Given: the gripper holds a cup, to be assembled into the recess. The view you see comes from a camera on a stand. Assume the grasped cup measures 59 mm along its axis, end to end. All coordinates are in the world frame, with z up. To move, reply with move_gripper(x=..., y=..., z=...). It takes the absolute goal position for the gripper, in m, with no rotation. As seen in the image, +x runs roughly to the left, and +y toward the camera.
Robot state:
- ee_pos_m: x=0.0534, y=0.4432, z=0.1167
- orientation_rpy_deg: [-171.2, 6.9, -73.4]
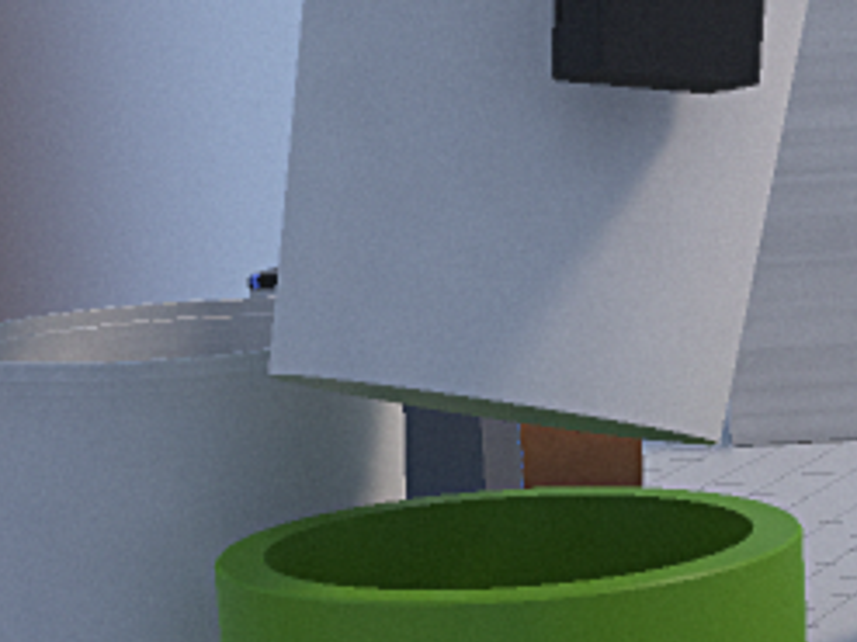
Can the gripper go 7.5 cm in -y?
move_gripper(x=0.0534, y=0.3682, z=0.1167)
